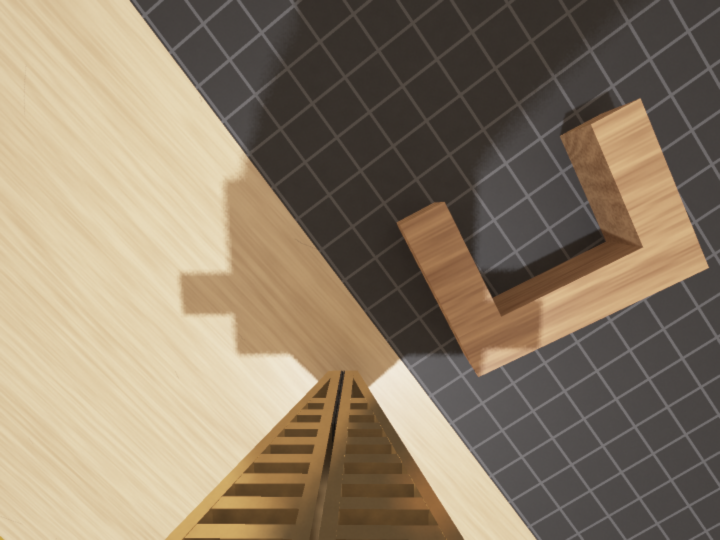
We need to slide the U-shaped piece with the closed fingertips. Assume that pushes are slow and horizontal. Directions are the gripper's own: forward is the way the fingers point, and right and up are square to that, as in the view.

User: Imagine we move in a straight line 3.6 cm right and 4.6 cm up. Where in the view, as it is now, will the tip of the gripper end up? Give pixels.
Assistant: (452, 256)

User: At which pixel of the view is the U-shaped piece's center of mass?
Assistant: (548, 259)

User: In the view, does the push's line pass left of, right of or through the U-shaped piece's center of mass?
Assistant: Left of it

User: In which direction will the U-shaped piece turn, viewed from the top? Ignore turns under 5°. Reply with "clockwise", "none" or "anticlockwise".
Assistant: clockwise
